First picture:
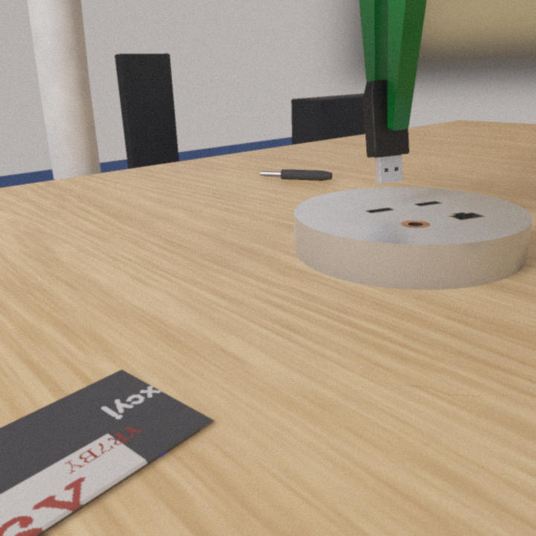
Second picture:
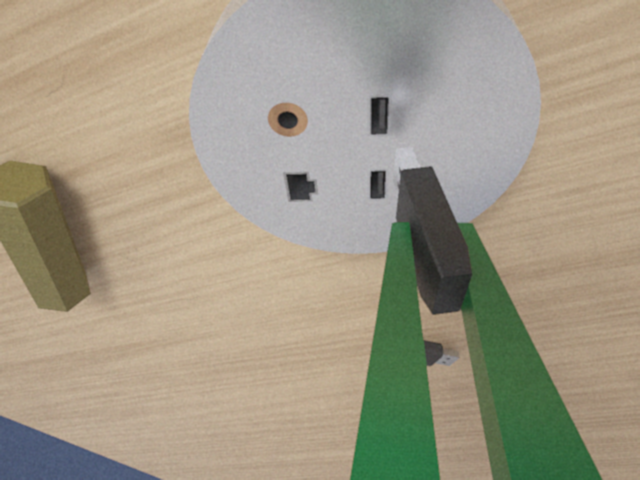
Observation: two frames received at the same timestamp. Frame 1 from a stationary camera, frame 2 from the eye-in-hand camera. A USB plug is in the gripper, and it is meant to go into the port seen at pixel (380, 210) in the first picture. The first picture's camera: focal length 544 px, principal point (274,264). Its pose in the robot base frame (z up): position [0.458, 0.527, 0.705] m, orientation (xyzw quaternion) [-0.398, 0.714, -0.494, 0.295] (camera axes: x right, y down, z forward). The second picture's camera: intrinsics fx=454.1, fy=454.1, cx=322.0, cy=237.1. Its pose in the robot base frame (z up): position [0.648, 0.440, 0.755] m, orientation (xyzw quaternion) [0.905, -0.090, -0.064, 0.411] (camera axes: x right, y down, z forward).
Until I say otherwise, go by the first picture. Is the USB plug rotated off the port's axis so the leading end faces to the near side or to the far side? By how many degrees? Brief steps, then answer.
If it were straight, the USB plug would be seen about 79° from end-on
It's seen about 86° from end-on
Its rear end leans 86 - 79 = 7° to the far side, so its leading end points to the near side
Final answer: near side, 7 deg
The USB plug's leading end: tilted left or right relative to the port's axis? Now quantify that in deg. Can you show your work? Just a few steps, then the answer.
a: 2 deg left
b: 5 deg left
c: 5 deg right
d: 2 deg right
Leading end at (389,182)
30 mm back along its center line: (385,115)
If it were straight, that would be at (392,115)
The difference has a component of 6.4 px left
At about 2.27 px/mm, that's 6.4 / 2.27 = 2.8 mm
Its rear end leans asin(2.8 / 30) = 5° that way, so its leading end points right
Final answer: c
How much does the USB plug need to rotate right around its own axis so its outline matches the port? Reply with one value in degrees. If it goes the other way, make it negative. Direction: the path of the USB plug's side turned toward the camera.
2
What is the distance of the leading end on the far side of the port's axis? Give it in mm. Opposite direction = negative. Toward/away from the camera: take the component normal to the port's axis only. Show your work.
The first picture: leading end at (389,182), port at (380,210)
The second picture: leading end at (402,164), port at (379,116)
Let g be the gap along the axis, d the offset away from the first picture's camera, and s the offset to the right in the first picture
s ≈ 3.7 mm
In the first picture it looks 13.2 mm out along the axis: 0.97 g + 0.24 d = 13.2
In the second picture it looks 5.5 mm across the axis (right is positive): 0.79 d - 0.62 s = 5.5
Solving: g = 11.2 mm, d = 9.9 mm
Final answer: 9.9
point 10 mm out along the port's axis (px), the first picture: (380,188)
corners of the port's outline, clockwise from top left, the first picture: (365,210), (388,207), (394,209), (371,213)
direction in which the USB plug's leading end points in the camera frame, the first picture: [0.10, 0.98, 0.19]
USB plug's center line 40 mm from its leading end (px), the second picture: (444,276)
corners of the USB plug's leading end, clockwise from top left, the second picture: (396,148), (412,146), (407,179), (392,181)
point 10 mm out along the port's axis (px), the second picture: (380,137)
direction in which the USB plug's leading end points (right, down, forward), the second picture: [-0.12, -0.74, 0.66]
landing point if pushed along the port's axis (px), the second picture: (399,140)
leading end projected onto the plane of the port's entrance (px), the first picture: (388,205)
